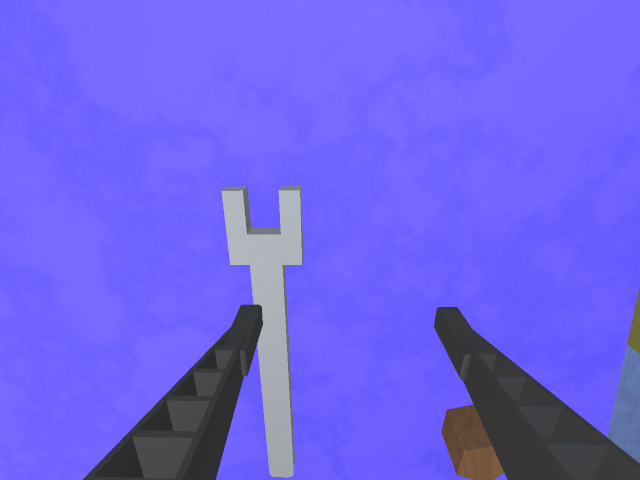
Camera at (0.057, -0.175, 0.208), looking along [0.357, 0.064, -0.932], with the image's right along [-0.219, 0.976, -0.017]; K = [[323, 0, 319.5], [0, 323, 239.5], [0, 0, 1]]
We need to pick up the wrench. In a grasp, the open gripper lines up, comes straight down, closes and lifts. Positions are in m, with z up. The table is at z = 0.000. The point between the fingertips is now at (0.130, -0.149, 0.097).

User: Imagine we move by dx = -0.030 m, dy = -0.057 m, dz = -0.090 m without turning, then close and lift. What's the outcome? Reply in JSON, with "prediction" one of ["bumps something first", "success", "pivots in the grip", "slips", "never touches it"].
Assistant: {"prediction": "never touches it"}

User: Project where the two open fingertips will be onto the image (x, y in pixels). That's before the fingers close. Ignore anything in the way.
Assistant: (206, 174) and (318, 175)
